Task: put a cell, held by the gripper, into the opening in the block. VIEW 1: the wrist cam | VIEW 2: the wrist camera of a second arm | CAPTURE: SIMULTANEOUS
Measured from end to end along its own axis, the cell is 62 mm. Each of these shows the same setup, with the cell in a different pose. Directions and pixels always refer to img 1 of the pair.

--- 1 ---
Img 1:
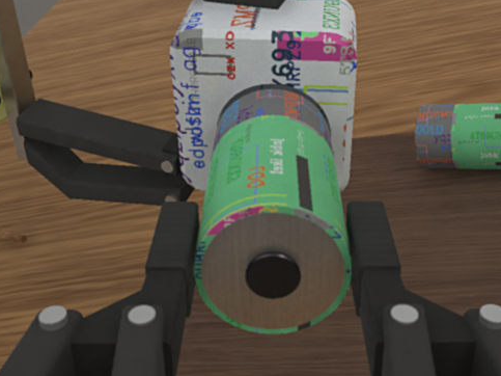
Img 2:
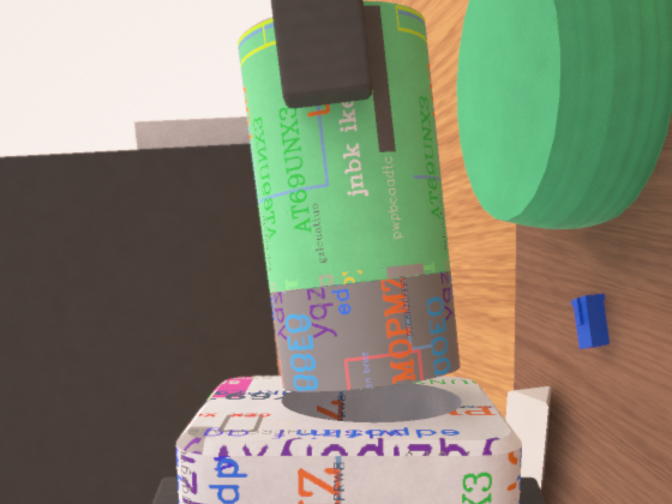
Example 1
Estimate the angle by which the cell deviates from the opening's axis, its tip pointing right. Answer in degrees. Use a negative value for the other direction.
-4
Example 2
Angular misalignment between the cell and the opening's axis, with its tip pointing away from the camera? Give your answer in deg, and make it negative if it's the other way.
8
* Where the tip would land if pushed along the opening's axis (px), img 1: [273, 134]

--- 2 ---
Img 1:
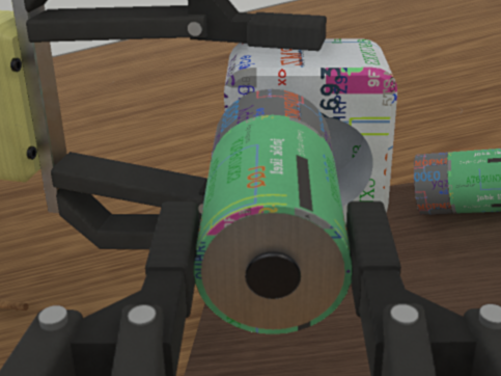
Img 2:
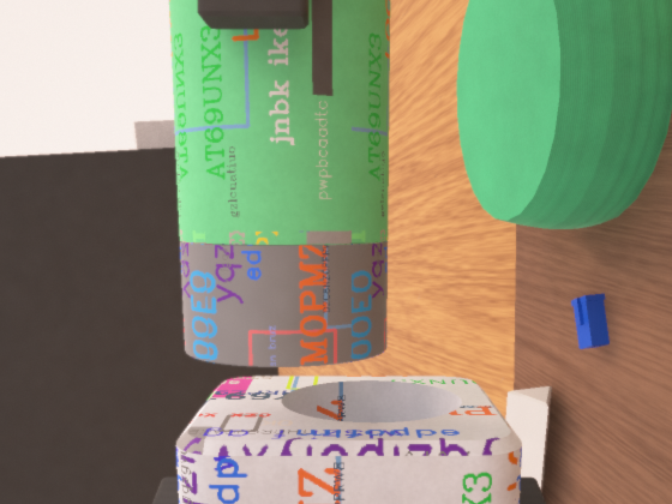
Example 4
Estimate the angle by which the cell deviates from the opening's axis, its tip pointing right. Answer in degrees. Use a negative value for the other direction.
0
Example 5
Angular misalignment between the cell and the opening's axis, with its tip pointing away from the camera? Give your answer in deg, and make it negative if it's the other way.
0
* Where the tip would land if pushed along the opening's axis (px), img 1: [272, 124]
